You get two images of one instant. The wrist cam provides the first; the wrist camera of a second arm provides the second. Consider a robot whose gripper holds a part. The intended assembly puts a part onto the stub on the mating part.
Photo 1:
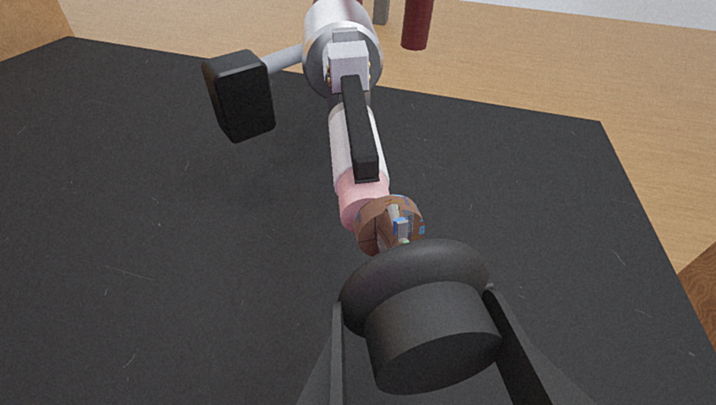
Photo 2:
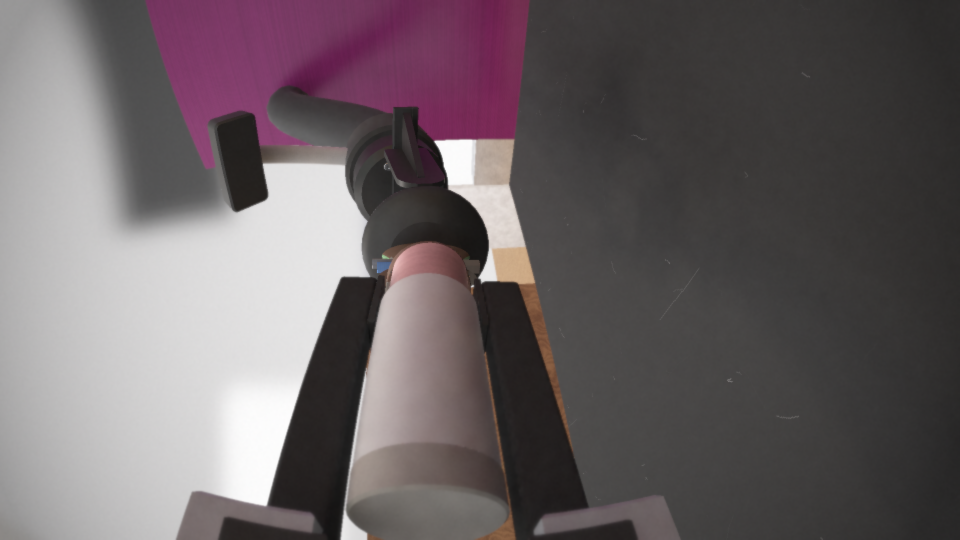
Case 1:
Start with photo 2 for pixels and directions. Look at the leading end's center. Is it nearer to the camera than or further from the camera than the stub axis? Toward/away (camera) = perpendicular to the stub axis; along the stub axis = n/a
Further
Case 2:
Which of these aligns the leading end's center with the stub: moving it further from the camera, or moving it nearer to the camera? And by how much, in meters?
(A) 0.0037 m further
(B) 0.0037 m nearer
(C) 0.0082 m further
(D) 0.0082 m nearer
D
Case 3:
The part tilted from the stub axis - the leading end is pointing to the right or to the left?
Right
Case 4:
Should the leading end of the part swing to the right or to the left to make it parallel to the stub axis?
Left
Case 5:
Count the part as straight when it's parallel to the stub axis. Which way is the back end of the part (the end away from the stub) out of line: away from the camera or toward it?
Away from the camera
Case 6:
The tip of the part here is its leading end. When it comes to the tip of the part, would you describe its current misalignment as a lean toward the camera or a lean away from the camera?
Toward
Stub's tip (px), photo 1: x=367, y=216
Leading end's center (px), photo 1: x=385, y=219
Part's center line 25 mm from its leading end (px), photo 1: x=401, y=262
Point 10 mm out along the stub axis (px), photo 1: x=370, y=233
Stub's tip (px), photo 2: x=429, y=276
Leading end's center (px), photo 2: x=428, y=291
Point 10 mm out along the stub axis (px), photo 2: x=430, y=261
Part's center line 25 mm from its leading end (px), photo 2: x=426, y=262
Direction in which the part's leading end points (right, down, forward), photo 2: [0.14, 0.43, -0.89]
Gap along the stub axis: 0.0030 m
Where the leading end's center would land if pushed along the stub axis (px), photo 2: x=428, y=296
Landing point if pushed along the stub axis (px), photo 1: x=384, y=214
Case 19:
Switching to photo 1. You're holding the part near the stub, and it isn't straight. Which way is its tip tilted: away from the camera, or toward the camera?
away
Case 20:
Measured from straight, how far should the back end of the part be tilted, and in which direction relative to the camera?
2°, away from the camera
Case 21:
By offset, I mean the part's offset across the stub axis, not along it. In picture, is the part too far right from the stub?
Yes
